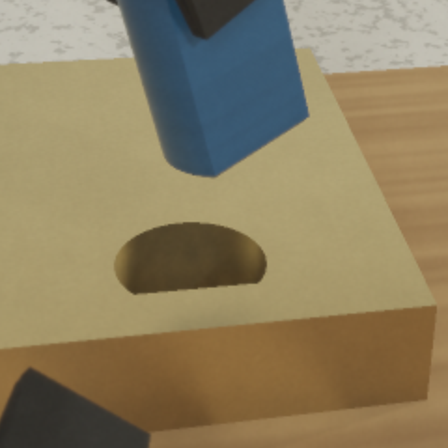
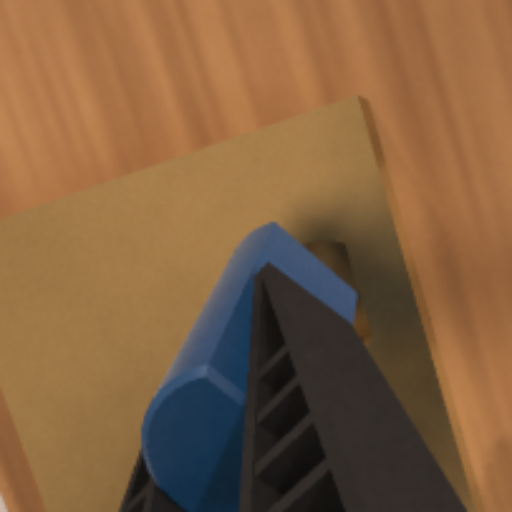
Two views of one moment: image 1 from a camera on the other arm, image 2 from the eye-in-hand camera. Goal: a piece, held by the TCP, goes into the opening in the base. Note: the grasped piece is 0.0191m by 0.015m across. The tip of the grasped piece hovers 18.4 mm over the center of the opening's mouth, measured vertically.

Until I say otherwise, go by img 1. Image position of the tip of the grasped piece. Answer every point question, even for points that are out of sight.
(237, 138)

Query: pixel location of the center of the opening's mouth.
(191, 263)

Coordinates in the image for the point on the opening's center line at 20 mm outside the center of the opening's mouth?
(190, 130)

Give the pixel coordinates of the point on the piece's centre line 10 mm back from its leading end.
(219, 70)

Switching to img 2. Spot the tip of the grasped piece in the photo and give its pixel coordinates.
(292, 282)

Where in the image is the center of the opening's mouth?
(324, 301)

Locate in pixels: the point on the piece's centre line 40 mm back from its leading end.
(246, 418)

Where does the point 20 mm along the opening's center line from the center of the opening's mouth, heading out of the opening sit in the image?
(302, 323)

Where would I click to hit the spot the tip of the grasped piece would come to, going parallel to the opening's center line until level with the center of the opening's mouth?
(314, 266)

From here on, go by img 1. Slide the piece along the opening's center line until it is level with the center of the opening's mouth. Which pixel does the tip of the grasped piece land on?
(235, 258)

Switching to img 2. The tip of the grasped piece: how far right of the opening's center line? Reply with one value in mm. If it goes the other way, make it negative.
-1.9

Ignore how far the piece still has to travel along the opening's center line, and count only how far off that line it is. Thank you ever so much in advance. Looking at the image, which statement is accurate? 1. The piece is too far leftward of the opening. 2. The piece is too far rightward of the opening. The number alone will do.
1

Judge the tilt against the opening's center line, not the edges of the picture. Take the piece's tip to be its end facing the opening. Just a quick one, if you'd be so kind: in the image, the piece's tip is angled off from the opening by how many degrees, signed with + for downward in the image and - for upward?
-13°

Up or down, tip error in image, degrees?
Up 13°

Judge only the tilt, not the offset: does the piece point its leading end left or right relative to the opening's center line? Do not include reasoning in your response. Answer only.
Left

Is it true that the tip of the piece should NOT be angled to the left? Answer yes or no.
yes

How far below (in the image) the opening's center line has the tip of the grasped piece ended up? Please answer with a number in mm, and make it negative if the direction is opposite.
-5.7

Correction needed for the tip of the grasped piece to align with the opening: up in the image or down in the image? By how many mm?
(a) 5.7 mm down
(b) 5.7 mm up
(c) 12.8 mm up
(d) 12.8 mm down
a

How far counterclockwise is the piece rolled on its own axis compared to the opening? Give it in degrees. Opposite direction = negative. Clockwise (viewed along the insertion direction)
30

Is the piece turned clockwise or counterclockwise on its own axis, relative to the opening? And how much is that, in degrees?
Counterclockwise, 30°
